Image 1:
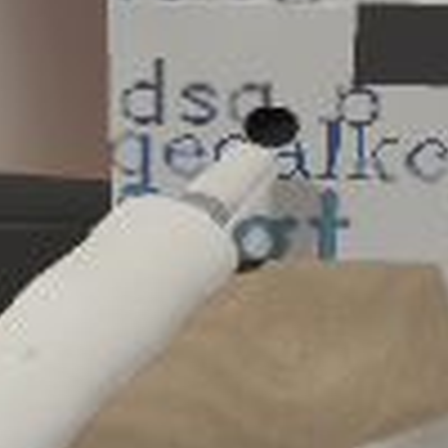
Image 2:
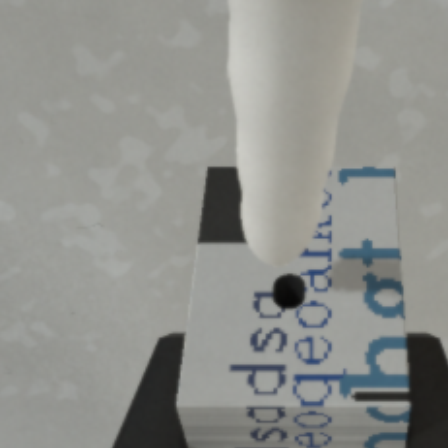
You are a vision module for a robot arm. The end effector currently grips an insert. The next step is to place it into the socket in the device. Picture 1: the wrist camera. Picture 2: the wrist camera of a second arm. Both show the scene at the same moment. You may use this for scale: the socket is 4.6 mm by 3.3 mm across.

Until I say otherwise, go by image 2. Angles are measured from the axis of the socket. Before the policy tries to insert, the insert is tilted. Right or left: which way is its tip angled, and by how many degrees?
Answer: Left, 2 degrees

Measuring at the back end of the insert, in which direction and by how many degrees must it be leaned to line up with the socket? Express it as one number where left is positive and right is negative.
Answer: +2°

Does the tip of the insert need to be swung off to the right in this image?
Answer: Yes.

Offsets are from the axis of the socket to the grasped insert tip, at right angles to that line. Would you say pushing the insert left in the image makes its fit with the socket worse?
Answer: Yes

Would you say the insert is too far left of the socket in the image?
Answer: Yes

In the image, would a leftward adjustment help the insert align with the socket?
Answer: No

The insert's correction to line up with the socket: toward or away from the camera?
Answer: Away

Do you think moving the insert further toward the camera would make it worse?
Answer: Yes

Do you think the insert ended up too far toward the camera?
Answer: Yes

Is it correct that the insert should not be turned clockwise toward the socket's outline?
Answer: Yes

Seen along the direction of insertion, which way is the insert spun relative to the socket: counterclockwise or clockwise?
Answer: It's spun clockwise.

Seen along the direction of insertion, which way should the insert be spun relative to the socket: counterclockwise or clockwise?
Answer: It should be spun counterclockwise.

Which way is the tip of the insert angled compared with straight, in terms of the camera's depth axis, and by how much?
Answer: Away from the camera, 25°

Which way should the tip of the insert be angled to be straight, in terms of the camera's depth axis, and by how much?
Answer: Toward the camera, 25°
